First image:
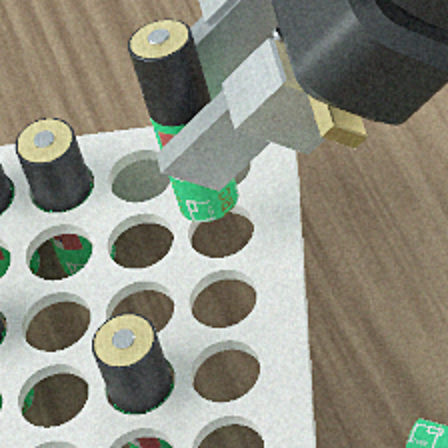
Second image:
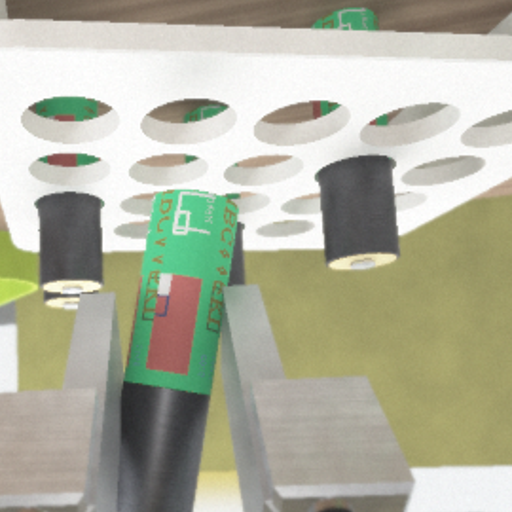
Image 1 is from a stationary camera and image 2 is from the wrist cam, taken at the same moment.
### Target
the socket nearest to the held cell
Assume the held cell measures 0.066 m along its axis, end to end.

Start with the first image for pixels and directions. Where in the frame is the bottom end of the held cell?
(209, 201)

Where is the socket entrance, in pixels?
(221, 230)

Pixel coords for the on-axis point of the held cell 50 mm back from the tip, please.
(171, 78)

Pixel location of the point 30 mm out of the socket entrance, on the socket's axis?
(205, 174)

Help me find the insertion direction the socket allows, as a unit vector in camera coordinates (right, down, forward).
[0.01, 0.67, 0.74]

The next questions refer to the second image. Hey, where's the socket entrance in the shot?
(188, 123)

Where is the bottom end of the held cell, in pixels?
(195, 203)

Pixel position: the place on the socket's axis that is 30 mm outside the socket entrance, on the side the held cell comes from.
(196, 261)

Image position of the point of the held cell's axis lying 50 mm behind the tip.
(158, 438)

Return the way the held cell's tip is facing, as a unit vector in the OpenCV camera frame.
[0.16, -0.98, 0.07]

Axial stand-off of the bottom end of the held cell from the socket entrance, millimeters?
17.3 mm

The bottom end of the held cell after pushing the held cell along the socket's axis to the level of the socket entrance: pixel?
(191, 125)

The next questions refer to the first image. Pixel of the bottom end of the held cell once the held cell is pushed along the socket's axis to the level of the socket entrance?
(218, 233)

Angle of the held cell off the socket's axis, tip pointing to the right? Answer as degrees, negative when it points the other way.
1

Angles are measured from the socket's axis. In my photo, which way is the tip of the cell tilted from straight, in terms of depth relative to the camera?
Toward the camera
